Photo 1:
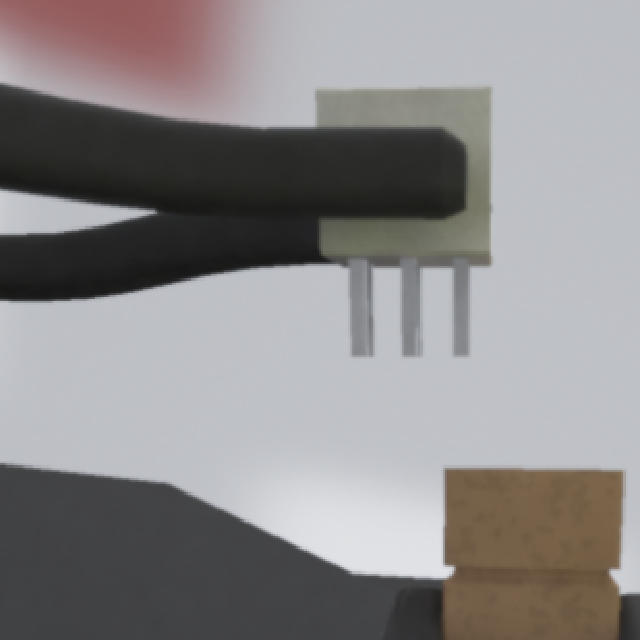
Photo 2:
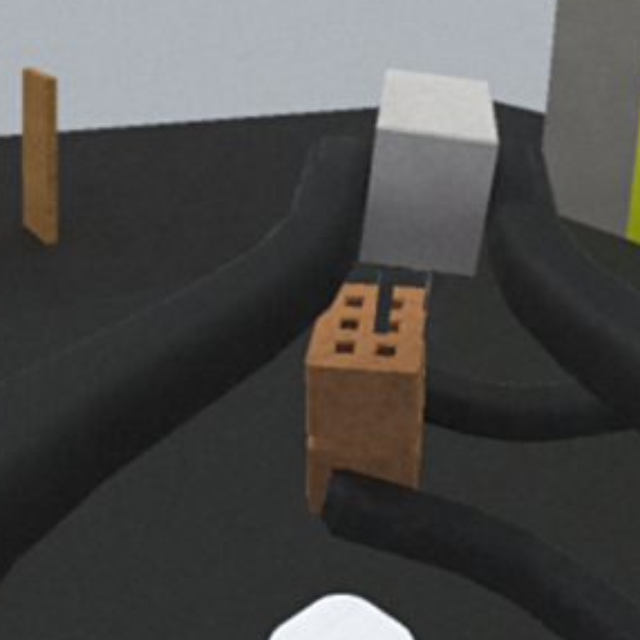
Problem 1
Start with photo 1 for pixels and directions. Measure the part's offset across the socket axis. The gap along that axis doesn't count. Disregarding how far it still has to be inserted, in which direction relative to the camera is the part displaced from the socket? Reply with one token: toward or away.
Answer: toward

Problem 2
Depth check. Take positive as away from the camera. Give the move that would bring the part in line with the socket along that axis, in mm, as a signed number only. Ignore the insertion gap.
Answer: +4.4

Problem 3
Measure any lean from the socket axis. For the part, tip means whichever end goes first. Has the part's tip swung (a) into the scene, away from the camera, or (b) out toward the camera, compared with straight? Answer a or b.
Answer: a

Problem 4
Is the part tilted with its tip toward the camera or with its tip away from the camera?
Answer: It's tilted 6° with its tip away from the camera.

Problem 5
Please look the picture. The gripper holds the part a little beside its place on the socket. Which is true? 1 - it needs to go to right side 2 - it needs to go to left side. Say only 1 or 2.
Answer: 1

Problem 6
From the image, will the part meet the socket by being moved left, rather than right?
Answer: No
